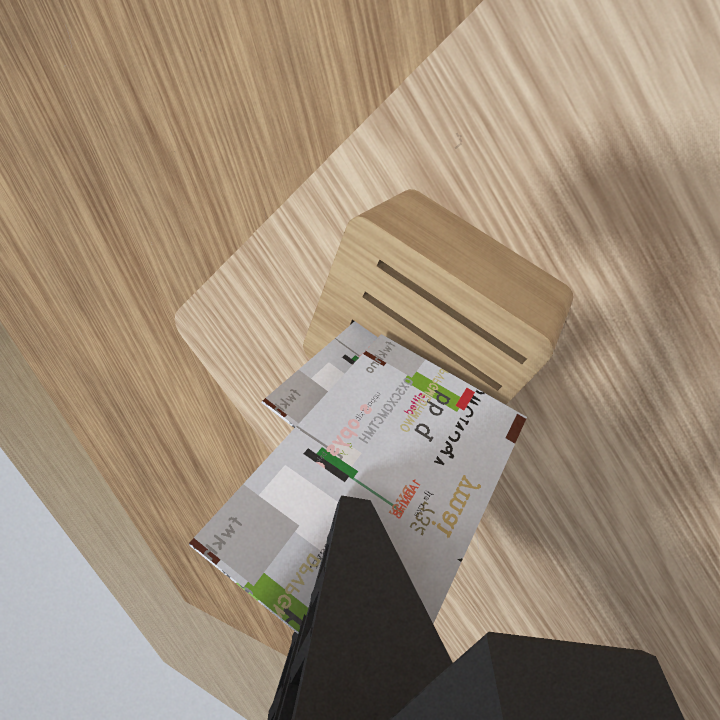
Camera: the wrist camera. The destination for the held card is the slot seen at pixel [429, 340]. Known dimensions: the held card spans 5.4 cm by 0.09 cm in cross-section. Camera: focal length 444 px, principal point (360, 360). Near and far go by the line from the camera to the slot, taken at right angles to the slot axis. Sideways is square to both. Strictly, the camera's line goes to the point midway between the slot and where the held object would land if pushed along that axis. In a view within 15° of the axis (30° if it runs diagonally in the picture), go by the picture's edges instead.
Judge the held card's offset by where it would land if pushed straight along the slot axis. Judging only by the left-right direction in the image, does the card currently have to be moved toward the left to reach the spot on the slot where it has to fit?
Yes
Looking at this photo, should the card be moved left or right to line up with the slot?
It should be moved left.
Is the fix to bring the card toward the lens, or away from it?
Toward the lens, 2.0 mm.
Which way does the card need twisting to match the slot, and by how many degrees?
Clockwise, 7°
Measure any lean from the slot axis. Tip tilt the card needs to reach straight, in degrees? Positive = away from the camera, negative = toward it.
+8°
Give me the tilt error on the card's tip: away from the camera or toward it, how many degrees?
Toward the camera, 8°
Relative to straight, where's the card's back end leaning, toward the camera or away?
It's leaning away from the camera.
